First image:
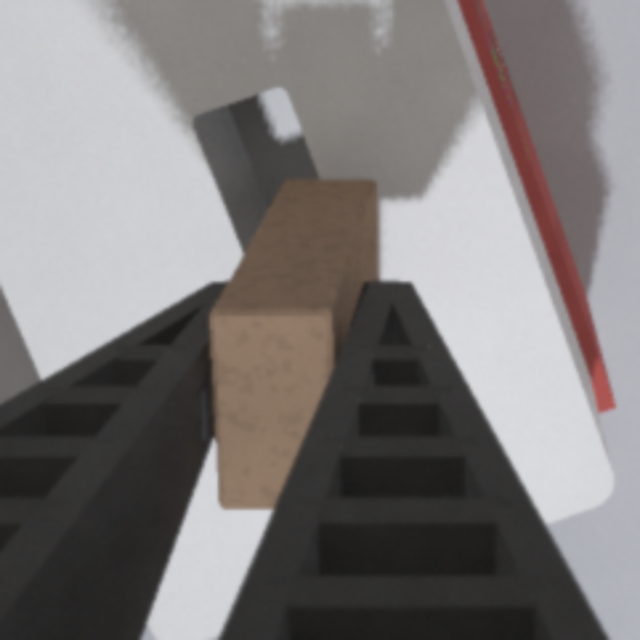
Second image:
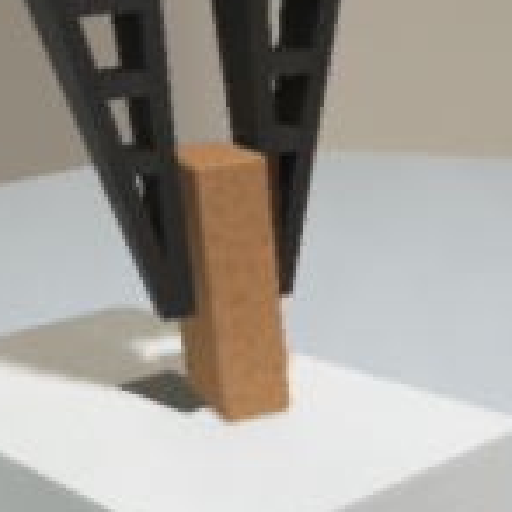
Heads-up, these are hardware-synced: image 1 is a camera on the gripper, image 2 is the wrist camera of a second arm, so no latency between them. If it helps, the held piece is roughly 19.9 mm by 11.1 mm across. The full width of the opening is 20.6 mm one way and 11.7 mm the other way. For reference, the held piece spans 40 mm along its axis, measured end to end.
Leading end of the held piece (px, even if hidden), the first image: [332, 258]
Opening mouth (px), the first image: [267, 181]
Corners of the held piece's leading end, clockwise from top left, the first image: [287, 181], [373, 181], [376, 332], [292, 332]
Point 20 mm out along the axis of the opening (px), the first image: [244, 236]
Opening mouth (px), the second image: [177, 391]
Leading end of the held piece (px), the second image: [237, 396]
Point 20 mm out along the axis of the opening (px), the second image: [166, 276]
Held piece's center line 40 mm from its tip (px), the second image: [207, 152]
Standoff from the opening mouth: 0.6 mm
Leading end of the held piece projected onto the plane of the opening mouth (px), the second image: [237, 399]
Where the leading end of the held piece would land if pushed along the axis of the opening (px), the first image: [333, 256]
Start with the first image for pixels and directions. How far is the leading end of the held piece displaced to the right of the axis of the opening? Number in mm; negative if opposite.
+10.0
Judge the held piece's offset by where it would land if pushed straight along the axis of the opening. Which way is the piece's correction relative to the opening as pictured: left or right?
Left
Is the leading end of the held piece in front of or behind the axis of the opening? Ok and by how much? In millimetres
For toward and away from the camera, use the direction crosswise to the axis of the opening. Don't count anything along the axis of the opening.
Behind, 6.5 mm
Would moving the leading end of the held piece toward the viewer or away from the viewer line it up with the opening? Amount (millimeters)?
Toward, 6.5 mm
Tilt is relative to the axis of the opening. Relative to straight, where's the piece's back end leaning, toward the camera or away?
It's leaning away from the camera.
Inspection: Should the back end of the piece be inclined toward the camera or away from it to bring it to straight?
The back end should be inclined 2° toward the camera.
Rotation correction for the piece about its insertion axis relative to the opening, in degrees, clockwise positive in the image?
-19
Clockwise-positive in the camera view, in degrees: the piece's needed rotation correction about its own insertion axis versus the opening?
-19°
